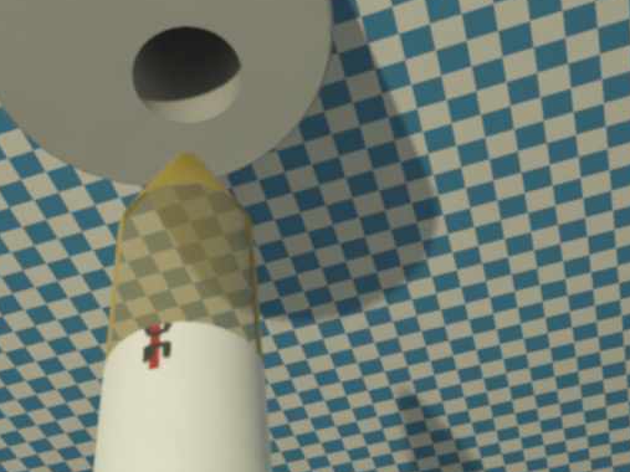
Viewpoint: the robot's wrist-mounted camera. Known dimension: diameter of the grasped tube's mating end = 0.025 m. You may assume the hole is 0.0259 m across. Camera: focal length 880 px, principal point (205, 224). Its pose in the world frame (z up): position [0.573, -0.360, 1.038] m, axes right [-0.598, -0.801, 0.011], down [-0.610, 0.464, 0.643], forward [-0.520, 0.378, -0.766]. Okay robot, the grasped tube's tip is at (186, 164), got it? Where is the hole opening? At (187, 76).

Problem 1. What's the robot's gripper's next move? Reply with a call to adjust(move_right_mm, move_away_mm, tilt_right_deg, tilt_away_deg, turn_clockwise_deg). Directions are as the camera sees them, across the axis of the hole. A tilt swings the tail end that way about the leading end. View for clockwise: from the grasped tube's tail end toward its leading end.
adjust(0.0, -0.3, 0, 0, 0)

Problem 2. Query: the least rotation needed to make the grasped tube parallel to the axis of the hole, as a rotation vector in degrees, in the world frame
[0, 0, 0]

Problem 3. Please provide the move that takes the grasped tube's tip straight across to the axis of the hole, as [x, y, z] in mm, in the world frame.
[0.3, -0.2, 0.0]

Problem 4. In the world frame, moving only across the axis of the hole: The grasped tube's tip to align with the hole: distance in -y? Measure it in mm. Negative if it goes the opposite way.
+0.2

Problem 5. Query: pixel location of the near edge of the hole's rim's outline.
(187, 26)

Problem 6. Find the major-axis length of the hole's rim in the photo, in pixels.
110

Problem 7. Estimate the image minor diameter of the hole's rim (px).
96

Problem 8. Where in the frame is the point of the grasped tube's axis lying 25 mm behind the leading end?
(185, 245)

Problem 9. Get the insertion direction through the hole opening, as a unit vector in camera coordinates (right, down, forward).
[-0.01, -0.64, 0.77]

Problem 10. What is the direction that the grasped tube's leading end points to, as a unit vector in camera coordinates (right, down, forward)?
[-0.01, -0.64, 0.77]

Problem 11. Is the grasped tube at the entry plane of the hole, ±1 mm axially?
No

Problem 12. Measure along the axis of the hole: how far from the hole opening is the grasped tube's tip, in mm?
34.7 mm

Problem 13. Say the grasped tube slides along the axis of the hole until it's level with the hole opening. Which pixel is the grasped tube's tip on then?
(187, 77)

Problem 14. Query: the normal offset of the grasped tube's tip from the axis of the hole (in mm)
0.3
